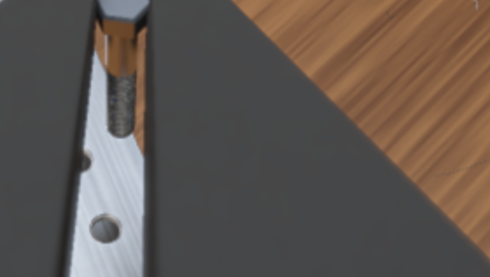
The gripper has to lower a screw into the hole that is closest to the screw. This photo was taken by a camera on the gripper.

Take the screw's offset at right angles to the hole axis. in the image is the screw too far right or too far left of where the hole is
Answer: too far right

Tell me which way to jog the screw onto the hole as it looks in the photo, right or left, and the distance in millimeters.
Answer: Left, 1.5 millimeters
